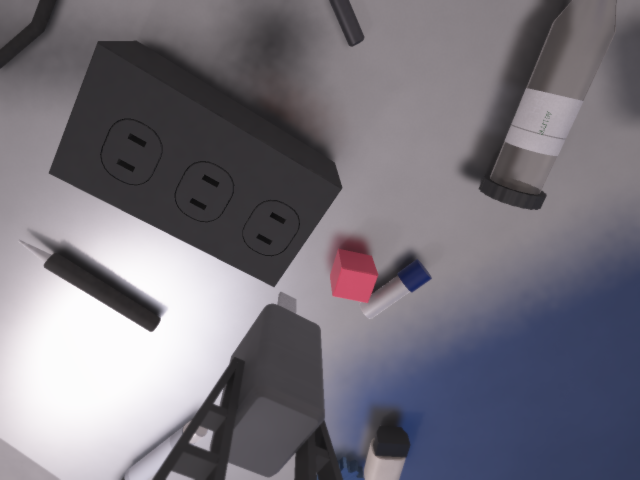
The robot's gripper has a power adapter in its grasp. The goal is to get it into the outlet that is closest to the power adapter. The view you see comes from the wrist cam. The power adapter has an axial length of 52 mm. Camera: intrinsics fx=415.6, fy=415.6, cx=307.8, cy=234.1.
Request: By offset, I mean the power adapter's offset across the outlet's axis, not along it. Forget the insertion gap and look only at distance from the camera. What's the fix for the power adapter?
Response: Move it toward the camera.
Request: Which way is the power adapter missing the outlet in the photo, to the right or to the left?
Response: It's missing it to the right.
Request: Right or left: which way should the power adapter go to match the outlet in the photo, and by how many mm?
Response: Left, 6.3 mm
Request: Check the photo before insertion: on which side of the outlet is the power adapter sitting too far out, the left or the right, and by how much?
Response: The right, 6.3 mm
